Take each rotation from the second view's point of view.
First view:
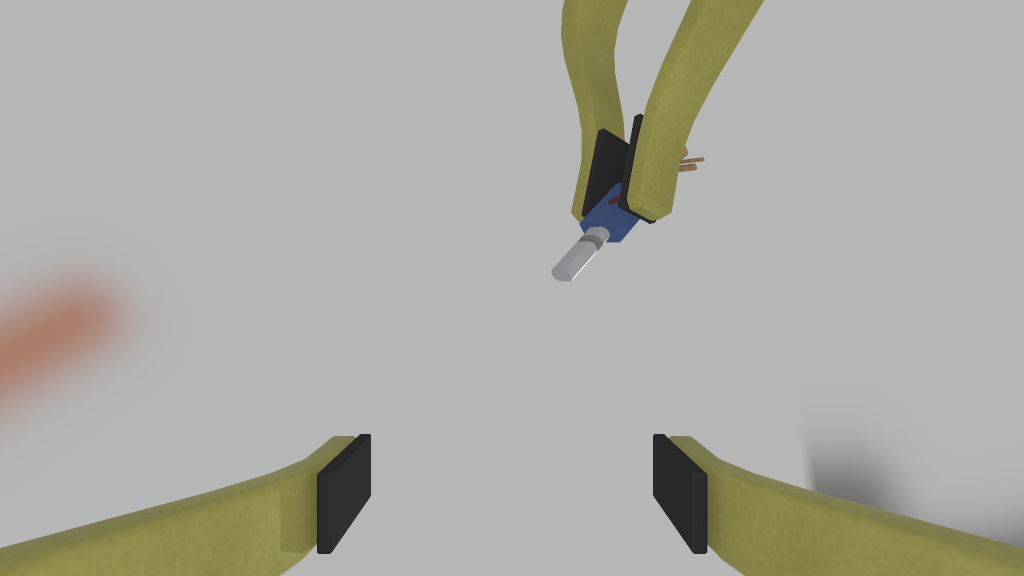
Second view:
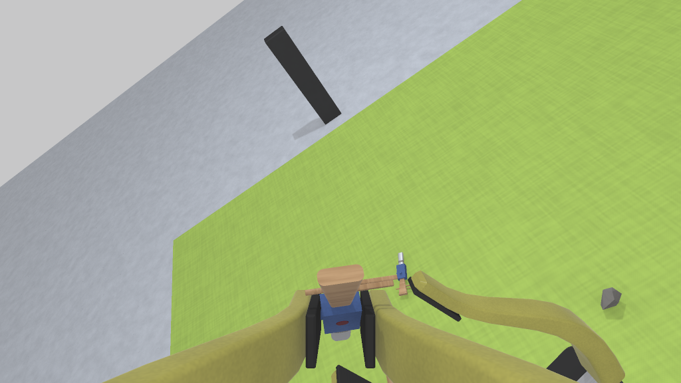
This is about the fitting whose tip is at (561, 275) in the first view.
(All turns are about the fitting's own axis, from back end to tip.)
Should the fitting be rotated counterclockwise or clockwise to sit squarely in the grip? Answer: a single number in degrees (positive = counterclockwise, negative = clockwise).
-8

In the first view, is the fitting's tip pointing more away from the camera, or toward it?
toward
